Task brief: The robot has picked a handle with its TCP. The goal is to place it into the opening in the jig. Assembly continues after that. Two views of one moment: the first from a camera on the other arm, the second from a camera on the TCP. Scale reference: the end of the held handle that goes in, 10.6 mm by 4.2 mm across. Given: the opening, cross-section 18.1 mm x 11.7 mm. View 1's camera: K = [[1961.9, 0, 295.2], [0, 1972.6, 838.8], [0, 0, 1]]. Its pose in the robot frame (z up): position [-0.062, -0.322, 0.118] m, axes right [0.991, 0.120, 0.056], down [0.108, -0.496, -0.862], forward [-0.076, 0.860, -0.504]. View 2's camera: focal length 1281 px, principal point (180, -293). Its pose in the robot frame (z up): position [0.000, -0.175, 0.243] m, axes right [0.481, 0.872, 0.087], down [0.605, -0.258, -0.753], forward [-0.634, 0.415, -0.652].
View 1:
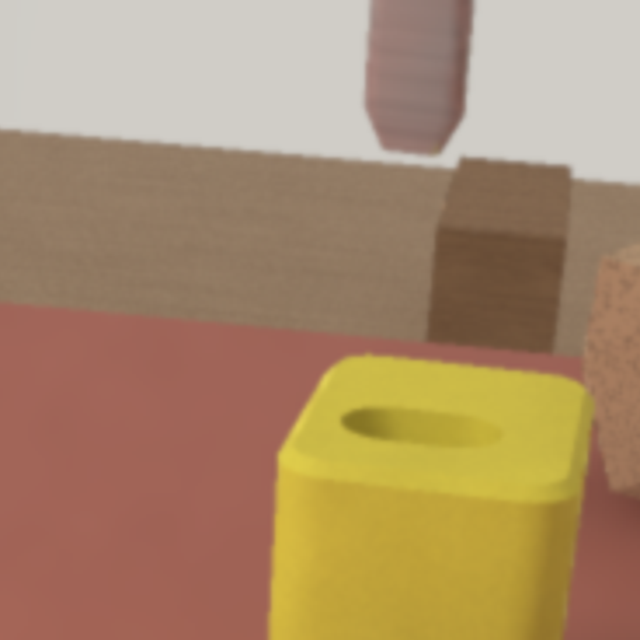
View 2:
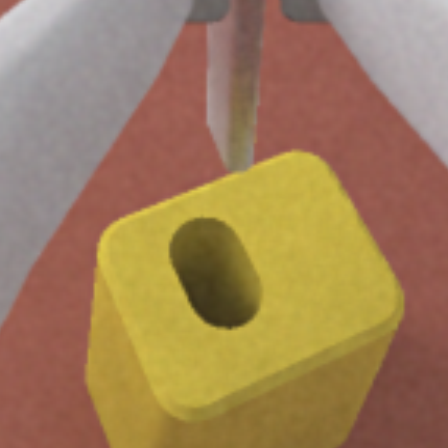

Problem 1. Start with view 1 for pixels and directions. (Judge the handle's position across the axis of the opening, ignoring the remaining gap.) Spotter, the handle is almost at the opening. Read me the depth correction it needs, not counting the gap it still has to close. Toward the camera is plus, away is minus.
+0.9 mm
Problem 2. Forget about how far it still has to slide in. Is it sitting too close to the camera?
No
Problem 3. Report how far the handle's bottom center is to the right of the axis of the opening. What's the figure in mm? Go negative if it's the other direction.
-3.6
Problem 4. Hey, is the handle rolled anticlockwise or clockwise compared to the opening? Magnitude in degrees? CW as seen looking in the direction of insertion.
Clockwise, 5°
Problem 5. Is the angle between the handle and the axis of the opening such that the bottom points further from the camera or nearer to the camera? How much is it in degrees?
Further, 6°
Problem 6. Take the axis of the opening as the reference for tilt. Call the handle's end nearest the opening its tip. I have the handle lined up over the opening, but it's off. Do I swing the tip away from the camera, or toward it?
Toward the camera.
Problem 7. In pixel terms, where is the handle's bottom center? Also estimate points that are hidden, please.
(411, 150)
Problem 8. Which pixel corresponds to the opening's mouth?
(421, 427)
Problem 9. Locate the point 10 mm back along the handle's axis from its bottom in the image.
(418, 49)
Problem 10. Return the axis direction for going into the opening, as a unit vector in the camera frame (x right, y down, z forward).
[-0.06, 0.86, 0.50]
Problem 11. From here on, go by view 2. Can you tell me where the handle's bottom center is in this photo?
(228, 152)
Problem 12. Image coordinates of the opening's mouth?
(215, 271)
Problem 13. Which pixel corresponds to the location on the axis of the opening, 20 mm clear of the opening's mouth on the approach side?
(230, 207)
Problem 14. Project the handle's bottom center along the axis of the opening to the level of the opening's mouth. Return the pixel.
(208, 248)
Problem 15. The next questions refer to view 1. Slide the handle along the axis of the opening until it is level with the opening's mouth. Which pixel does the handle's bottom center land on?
(388, 421)
